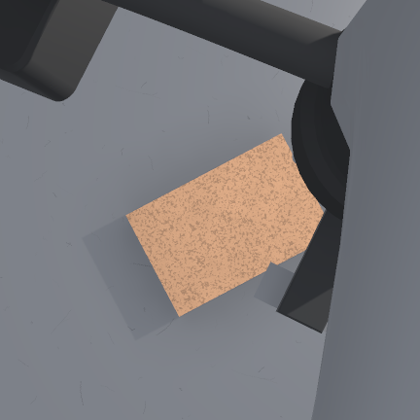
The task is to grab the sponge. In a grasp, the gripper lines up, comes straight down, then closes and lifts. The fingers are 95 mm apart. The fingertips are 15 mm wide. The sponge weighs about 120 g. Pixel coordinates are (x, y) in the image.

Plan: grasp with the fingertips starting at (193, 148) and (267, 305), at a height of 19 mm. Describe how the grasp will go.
It's held firmly, and lifts cleanly.
